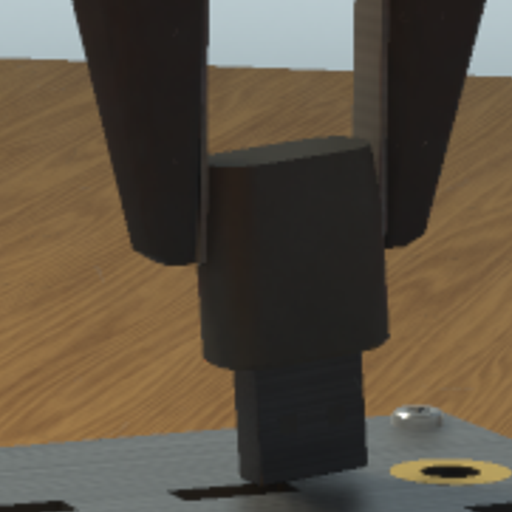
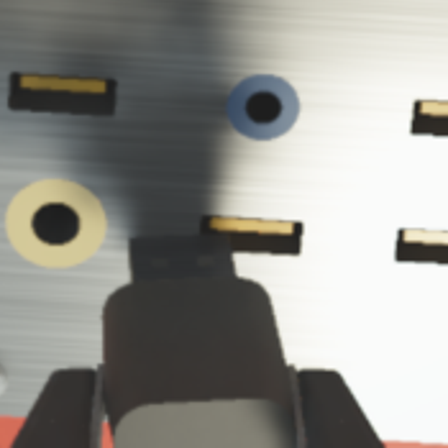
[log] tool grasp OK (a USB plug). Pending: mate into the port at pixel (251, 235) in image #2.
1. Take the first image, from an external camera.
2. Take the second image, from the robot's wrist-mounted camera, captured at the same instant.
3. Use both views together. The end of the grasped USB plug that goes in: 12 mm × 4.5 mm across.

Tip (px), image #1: [304, 473]
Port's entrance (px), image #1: [234, 491]
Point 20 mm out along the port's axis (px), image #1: [236, 285]
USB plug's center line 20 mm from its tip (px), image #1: [291, 271]
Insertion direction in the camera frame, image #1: [0.00, 0.99, 0.17]
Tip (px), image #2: [178, 251]
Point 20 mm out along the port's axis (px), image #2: [261, 342]
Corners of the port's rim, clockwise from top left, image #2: [200, 214], [305, 220], [301, 257], [197, 250]
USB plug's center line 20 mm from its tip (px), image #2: [193, 360]
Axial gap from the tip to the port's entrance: 0.6 mm
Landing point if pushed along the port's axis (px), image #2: [178, 248]
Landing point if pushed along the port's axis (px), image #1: [304, 479]
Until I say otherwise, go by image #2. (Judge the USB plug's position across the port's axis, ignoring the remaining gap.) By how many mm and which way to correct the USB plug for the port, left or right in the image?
8.7 mm right
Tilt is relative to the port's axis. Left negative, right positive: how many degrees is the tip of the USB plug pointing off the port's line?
-5°
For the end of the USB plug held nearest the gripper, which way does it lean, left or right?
right
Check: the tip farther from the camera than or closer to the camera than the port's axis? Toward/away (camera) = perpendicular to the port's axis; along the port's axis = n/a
Farther
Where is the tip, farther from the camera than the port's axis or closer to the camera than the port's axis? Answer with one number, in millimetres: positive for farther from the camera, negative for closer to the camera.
1.3
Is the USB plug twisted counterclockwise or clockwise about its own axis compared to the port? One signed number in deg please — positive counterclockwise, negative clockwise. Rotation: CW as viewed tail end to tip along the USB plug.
4
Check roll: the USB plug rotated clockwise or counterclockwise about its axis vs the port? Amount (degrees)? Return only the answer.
4° counterclockwise
